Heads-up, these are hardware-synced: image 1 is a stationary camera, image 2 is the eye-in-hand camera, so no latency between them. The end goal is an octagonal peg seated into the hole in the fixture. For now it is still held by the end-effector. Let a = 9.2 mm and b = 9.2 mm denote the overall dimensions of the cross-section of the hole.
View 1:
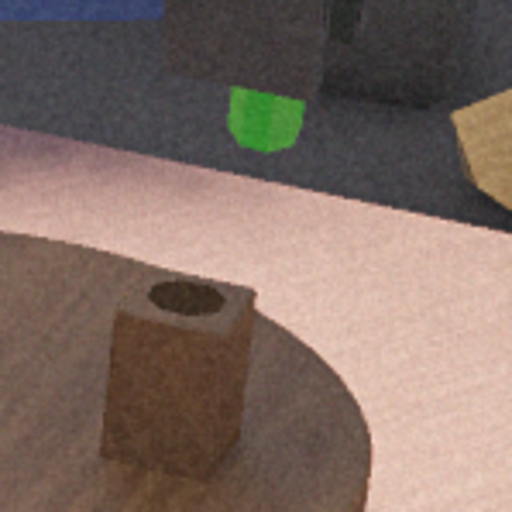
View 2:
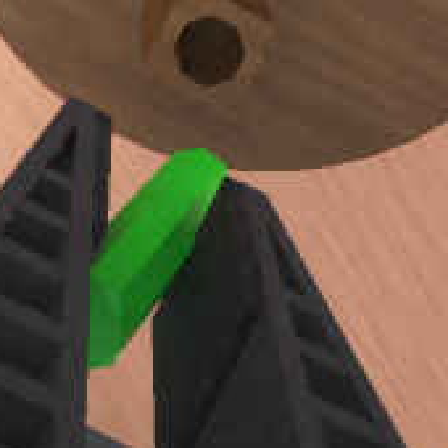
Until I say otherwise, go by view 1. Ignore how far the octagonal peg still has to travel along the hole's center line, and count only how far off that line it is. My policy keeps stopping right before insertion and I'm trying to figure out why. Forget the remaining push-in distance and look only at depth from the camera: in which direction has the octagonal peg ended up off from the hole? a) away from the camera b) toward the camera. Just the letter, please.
b

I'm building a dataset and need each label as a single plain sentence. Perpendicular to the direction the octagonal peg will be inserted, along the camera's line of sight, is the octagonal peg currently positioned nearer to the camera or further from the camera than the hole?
It is positioned nearer to the camera.

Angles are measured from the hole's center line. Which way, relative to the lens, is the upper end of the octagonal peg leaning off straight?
Toward the lens

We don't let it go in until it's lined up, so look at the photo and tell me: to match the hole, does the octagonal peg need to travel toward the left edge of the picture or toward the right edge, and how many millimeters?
Toward the left edge, 6.8 mm
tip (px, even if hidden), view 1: [264, 128]
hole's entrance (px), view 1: [186, 298]
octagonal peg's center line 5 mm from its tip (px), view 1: [267, 99]
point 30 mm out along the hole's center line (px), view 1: [212, 70]
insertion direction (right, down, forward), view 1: [-0.06, 0.91, 0.41]
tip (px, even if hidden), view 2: [198, 183]
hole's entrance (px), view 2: [209, 51]
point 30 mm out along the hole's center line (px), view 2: [226, 154]
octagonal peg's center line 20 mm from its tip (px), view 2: [138, 255]
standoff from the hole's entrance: 23.8 mm
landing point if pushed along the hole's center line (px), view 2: [188, 97]
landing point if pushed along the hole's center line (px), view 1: [242, 309]

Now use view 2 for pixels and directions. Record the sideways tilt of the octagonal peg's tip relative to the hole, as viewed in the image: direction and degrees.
Right, 20°

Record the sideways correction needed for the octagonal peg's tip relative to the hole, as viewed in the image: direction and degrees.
Left, 20°

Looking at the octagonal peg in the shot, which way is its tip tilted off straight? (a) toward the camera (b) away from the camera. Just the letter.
b
